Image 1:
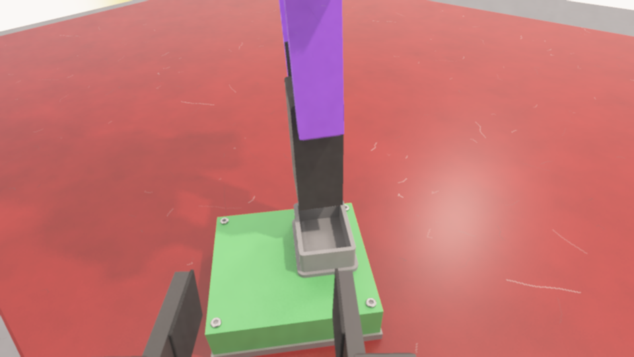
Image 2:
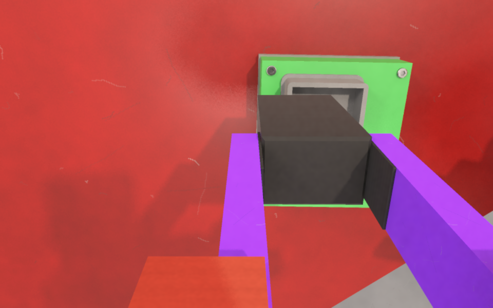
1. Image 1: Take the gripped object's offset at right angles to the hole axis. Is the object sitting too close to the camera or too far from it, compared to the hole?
Too far
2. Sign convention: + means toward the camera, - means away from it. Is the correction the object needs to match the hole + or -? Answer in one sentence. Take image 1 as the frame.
The correction is +.
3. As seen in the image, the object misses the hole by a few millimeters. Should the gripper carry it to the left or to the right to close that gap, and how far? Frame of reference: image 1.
To the right, 3 mm
